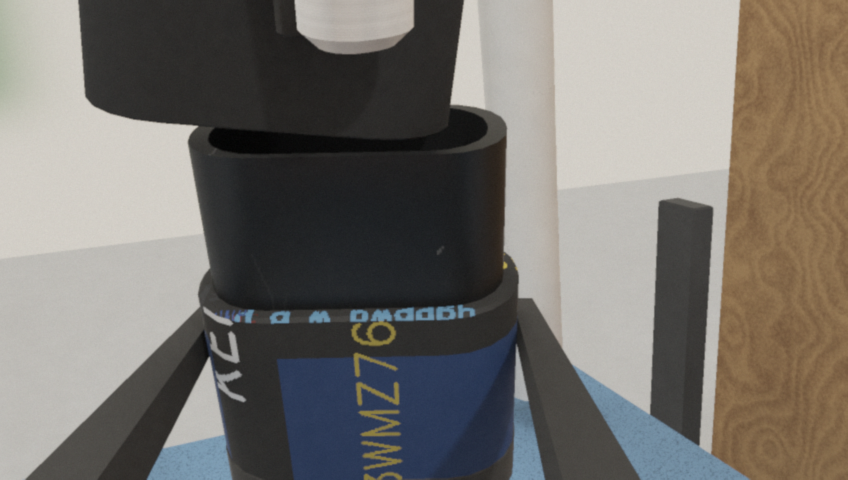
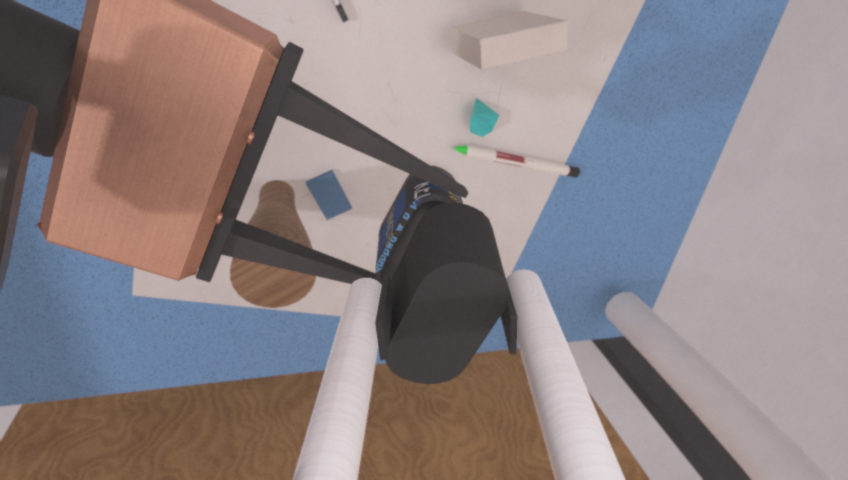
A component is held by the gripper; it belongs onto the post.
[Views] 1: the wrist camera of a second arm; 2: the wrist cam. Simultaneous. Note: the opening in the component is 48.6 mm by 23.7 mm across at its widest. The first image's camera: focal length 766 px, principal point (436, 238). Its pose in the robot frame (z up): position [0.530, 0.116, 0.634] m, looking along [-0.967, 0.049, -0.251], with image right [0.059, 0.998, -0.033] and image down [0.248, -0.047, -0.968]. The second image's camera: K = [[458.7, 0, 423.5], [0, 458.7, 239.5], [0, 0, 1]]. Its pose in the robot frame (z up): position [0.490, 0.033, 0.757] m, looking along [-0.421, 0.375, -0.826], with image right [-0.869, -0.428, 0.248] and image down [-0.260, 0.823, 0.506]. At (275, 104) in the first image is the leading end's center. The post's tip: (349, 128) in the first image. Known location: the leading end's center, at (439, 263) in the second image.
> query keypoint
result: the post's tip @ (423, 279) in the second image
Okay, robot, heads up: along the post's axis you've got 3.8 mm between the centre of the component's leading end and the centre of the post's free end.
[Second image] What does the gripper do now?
Swing the component's back end 2.4° to the right and 8.1° toward the viewer, pivoting on its leading end. Turn it 6.8° clockwise, as seen from its back end. Move the component 6.5 mm to the left and 8.5 mm away from the viewer. Then push it straight on.
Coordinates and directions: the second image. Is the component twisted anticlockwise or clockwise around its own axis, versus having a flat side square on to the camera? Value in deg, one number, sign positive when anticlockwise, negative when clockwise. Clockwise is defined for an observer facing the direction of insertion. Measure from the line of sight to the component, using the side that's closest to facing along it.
-26.5
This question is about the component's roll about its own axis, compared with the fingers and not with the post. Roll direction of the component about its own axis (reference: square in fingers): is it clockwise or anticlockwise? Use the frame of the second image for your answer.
clockwise
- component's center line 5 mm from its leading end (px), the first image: (276, 71)
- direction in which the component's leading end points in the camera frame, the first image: [-0.12, 0.90, 0.42]
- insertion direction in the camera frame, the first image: [0.02, 0.89, 0.46]
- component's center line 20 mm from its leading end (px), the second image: (441, 299)
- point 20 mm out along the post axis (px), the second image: (426, 310)
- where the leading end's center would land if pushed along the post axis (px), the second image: (438, 258)
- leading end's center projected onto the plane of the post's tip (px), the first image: (278, 129)
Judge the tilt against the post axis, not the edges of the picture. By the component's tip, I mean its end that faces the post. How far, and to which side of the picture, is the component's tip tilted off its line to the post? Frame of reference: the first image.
8.4° to the left
